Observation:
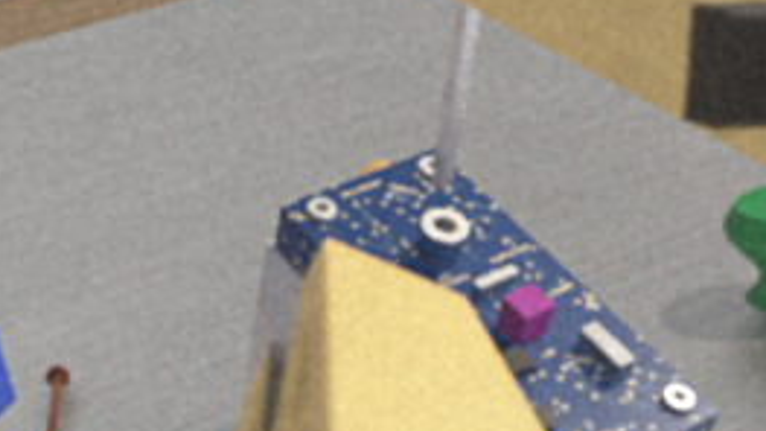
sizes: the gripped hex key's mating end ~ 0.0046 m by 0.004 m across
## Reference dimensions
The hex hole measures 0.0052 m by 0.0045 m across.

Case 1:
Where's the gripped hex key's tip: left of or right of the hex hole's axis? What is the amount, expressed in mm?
left, 3 mm
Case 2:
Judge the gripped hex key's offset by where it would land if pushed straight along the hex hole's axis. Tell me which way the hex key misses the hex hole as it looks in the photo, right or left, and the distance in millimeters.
Left, 3 millimeters
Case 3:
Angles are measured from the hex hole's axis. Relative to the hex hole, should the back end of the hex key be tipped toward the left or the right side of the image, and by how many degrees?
Toward the right side, 4 degrees
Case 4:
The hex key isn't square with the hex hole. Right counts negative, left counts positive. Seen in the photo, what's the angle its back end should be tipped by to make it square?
-4°
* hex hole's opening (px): x=445, y=224
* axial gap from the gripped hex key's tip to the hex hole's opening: 12 mm
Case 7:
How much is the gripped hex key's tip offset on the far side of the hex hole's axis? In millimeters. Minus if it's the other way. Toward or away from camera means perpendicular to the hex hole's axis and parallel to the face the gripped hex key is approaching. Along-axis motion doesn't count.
-3
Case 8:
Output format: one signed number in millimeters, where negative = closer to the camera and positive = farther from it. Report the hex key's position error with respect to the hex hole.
-3
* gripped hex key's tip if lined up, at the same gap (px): x=458, y=175
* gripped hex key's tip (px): x=441, y=182
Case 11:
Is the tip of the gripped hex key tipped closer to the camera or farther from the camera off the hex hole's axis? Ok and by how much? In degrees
farther, 4 deg
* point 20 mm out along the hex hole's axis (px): x=466, y=141
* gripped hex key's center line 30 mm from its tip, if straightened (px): x=475, y=47
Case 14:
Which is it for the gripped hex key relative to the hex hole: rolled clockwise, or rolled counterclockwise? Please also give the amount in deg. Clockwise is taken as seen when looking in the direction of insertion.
Unclear from this view: somewhere between 41 deg clockwise and 2 deg counterclockwise. A closer look or another angle would help.
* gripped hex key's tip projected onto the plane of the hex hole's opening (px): x=429, y=232
